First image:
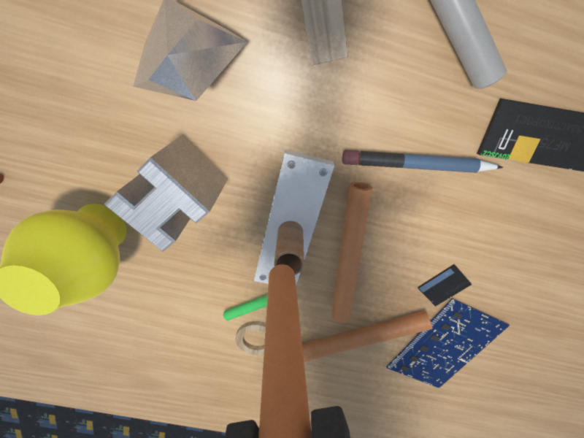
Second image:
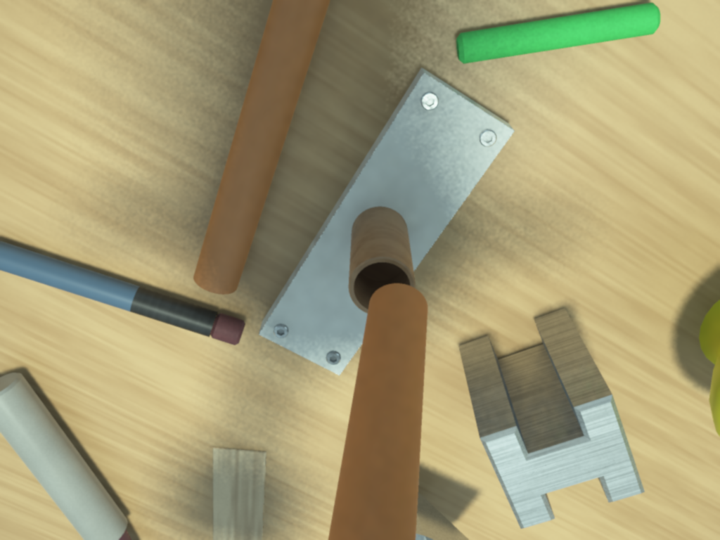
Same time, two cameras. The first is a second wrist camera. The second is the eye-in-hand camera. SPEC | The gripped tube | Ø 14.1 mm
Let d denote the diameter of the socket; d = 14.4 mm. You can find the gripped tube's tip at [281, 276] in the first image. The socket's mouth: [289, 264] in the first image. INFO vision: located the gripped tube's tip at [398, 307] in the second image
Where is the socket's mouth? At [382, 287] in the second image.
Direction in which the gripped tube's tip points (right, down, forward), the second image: [0.12, -0.56, 0.82]
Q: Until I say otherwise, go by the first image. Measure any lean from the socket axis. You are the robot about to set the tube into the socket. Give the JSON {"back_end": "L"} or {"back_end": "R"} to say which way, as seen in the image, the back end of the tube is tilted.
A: {"back_end": "R"}
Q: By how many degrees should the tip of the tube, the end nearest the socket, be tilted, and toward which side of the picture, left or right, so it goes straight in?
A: 3° to the right
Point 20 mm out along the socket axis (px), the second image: [383, 328]
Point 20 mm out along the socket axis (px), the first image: [288, 287]
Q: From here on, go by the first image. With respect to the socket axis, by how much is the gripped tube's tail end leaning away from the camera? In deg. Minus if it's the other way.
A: -10
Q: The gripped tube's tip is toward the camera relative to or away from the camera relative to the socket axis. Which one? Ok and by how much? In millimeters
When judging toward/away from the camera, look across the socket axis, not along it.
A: 1.1 mm away
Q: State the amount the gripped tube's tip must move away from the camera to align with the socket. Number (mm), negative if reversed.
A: -1.1
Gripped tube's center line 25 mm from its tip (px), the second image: [390, 379]
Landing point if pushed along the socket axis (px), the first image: [282, 265]
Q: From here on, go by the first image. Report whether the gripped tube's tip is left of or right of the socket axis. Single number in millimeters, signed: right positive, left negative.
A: -3.6
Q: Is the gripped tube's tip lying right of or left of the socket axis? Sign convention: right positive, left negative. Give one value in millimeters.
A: -3.6
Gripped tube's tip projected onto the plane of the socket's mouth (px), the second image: [396, 288]
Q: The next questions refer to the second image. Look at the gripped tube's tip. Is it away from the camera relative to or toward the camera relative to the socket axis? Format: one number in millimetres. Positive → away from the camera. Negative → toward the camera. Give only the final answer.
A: 0.5
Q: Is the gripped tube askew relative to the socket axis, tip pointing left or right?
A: Right
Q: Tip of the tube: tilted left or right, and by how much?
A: Right by 7°
